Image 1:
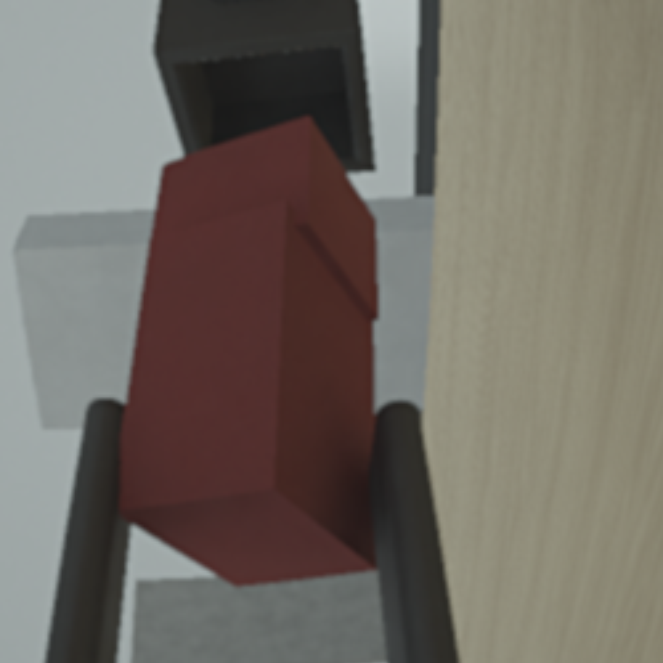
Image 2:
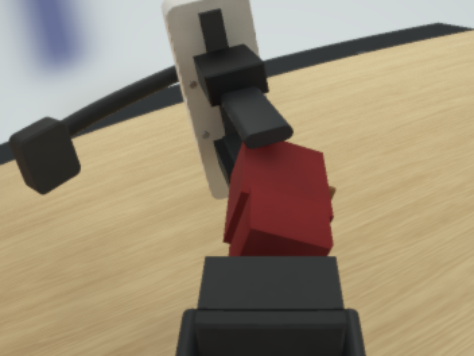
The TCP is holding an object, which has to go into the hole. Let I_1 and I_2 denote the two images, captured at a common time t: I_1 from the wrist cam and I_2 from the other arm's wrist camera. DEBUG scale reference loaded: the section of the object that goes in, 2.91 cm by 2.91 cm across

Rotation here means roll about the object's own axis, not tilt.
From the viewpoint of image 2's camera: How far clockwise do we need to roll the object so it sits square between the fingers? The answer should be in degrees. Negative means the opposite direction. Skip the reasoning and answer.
-28
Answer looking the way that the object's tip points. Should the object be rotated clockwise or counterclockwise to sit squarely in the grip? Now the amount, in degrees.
clockwise, 28°
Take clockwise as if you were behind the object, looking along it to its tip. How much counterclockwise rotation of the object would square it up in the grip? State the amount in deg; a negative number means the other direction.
-28
